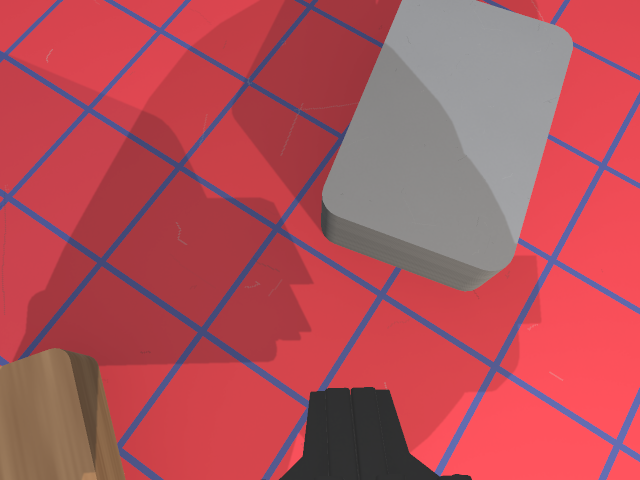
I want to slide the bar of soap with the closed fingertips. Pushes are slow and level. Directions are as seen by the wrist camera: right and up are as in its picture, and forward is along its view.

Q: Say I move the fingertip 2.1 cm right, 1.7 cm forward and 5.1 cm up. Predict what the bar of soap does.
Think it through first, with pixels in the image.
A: The push goes from [349, 404] to [413, 223].
In the image, it goes mostly up.
The center of mass is at [444, 135]. Projected to the push's height, it's at [450, 121].
The push's line passes through the center of mass.
Pushing up, through the center of mass, slides it with almost no turn.
Answer: It slides along with almost no turn.

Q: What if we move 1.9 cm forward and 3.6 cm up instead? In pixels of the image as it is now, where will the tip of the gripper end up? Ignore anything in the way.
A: [346, 271]

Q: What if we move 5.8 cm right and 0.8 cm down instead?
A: [559, 433]

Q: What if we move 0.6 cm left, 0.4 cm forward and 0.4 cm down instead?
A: [327, 414]

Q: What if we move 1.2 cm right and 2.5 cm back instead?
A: [410, 439]

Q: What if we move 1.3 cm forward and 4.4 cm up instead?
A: [347, 244]

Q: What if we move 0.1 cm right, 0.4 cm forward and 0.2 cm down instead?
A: [352, 406]
